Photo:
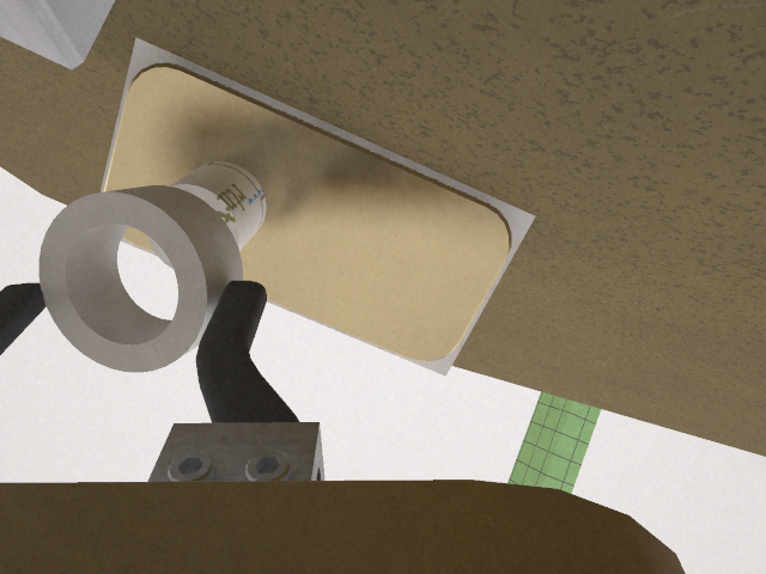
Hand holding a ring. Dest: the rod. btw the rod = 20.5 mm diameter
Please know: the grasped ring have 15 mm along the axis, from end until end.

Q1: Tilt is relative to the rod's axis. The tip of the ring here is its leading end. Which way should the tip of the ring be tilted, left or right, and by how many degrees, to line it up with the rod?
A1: Left, 6.5 degrees
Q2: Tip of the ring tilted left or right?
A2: Right
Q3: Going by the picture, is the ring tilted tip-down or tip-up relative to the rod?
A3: tip-down
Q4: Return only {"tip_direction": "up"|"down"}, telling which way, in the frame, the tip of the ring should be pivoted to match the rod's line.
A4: {"tip_direction": "up"}
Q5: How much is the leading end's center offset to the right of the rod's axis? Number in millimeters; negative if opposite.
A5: 0
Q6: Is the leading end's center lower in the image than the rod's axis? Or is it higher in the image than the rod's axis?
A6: Lower
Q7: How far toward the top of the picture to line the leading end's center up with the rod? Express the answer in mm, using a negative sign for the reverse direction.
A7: 3
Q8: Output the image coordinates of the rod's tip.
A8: (191, 231)
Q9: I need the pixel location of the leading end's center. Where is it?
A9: (167, 267)
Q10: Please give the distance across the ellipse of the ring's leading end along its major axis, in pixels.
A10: 166 px
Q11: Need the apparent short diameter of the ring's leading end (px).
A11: 142 px
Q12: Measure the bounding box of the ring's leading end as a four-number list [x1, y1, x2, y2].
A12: [94, 185, 243, 344]
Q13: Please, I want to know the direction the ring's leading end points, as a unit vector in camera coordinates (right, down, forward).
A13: [0.19, -0.24, 0.95]
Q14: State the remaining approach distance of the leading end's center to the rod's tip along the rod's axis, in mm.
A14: 15 mm
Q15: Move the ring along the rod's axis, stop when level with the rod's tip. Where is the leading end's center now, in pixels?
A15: (194, 242)
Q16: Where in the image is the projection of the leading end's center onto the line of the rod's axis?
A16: (163, 255)
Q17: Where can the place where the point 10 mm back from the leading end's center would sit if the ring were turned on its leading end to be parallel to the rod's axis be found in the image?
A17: (143, 288)
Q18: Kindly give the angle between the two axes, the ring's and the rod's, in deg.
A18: 11.5°
